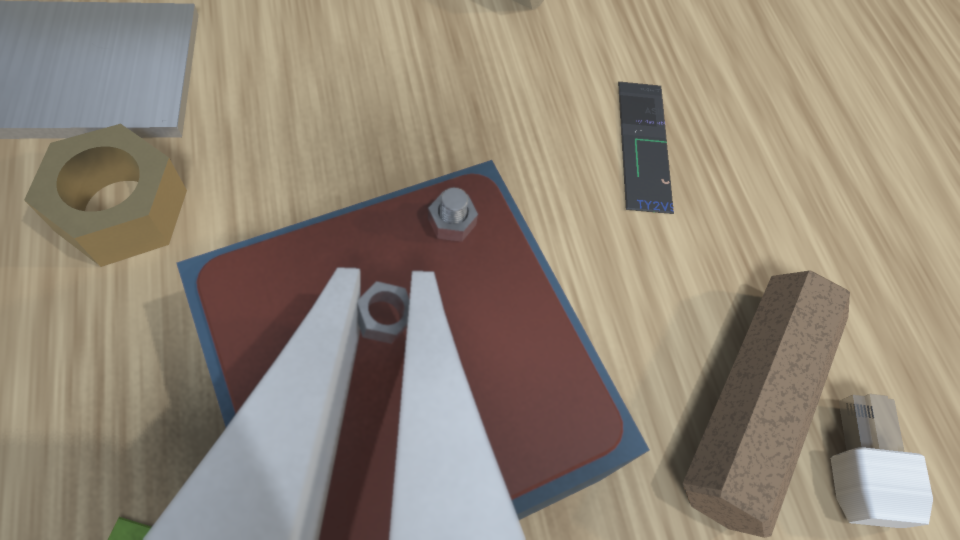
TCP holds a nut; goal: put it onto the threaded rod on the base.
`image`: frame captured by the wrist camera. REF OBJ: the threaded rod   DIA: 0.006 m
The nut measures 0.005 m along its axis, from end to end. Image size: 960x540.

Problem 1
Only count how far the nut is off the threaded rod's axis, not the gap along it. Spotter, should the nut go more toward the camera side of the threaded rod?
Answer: No
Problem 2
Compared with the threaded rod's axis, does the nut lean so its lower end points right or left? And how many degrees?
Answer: left, 12°
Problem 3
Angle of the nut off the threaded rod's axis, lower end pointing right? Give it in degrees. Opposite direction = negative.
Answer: -12
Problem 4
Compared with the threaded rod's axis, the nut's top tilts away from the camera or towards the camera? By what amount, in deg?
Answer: 0°
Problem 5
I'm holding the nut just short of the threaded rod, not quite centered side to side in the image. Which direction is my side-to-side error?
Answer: Leftward.
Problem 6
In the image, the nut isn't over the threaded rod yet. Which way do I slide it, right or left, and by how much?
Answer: Right, 14 mm
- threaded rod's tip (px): (454, 198)
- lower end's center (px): (381, 317)
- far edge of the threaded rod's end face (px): (454, 187)
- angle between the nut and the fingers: 53°
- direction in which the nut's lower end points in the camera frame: [-0.29, 0.43, 0.85]
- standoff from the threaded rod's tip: 2 mm
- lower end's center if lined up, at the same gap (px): (455, 193)
